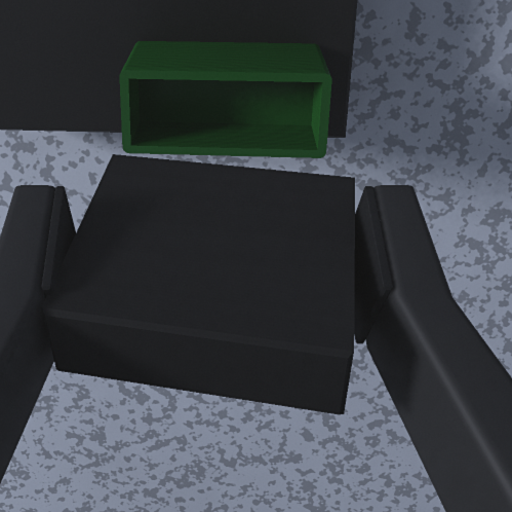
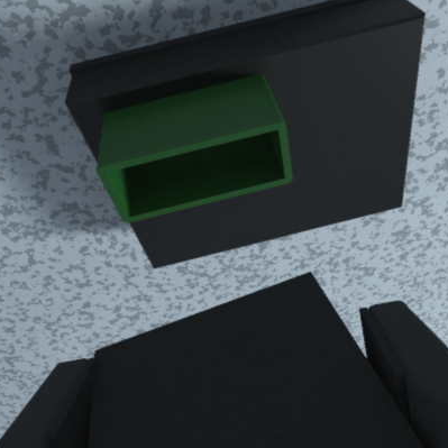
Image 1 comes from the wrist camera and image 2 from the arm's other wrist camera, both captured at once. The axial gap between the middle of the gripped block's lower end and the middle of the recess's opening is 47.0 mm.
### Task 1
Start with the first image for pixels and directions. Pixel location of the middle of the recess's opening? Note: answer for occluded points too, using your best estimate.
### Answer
(224, 114)

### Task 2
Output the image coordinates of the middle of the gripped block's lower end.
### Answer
(230, 193)

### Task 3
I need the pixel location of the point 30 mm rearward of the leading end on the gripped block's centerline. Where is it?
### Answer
(202, 319)

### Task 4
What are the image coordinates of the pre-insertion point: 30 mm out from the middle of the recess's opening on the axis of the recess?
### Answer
(221, 165)

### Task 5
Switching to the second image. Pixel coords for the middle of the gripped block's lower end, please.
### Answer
(214, 332)

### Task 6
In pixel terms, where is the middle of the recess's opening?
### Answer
(200, 175)

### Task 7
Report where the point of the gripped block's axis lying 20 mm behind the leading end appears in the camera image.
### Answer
(238, 421)

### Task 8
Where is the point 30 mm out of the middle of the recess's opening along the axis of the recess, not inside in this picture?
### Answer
(212, 258)

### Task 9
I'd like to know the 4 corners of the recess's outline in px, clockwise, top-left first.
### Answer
(105, 172), (278, 129), (285, 178), (129, 217)

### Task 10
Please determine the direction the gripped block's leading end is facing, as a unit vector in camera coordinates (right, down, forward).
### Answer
[-0.24, -0.42, 0.87]

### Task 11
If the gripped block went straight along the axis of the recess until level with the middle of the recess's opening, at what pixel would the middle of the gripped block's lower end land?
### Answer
(194, 183)

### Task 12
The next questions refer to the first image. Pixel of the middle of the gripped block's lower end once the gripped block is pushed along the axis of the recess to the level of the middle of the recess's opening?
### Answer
(232, 106)

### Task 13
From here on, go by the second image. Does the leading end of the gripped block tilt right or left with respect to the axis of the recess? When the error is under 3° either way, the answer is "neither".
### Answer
left

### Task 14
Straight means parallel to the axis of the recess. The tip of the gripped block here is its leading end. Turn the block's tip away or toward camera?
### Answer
toward

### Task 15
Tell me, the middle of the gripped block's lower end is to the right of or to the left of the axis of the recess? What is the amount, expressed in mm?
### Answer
left, 2 mm

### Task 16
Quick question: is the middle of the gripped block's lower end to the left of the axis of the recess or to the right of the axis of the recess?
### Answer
left

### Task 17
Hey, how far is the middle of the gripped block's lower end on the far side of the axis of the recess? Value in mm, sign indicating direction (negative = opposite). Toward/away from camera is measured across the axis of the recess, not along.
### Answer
3

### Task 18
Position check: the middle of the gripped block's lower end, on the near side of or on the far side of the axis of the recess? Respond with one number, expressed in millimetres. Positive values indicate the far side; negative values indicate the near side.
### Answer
3
